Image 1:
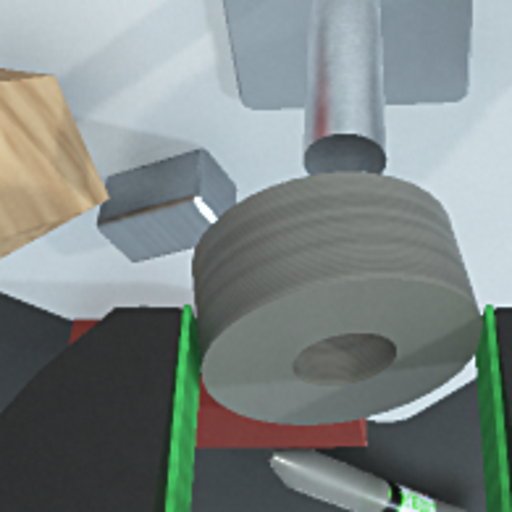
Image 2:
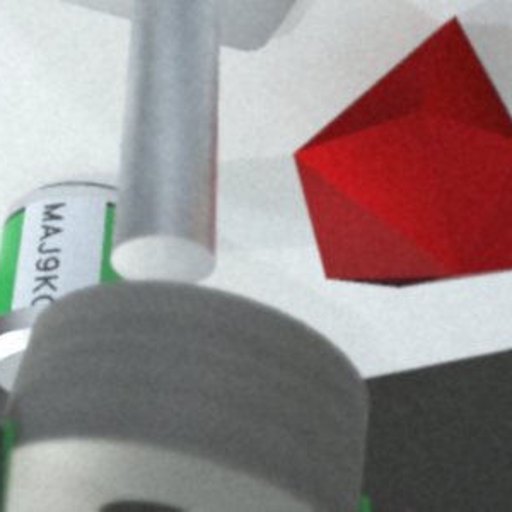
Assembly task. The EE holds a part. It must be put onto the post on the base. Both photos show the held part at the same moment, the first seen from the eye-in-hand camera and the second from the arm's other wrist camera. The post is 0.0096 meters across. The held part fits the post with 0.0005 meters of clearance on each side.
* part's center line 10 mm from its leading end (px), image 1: (339, 334)
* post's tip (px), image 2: (163, 262)
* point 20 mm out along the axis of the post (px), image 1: (344, 309)
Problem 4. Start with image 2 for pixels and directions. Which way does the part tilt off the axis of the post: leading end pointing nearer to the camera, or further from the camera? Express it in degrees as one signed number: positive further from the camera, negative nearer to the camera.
4
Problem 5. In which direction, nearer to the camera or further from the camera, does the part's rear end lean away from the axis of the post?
nearer
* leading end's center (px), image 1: (323, 257)
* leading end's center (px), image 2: (196, 374)
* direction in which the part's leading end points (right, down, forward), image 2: [0.21, -0.71, 0.67]
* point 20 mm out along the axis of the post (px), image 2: (152, 483)
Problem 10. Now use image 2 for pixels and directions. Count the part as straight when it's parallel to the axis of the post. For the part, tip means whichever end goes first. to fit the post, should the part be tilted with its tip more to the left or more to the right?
left
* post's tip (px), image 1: (344, 161)
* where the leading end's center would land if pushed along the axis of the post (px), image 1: (325, 178)
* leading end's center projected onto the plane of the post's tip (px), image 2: (199, 254)
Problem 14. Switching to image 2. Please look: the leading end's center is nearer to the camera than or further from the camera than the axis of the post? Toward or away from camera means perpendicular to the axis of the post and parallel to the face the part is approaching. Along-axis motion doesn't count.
nearer
